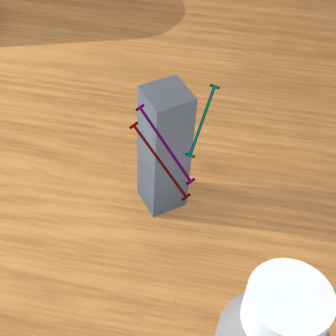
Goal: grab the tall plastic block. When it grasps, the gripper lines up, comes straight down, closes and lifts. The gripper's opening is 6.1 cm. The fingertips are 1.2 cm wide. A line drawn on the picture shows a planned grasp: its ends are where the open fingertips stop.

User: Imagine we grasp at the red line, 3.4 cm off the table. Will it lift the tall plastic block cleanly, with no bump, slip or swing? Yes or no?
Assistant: Yes
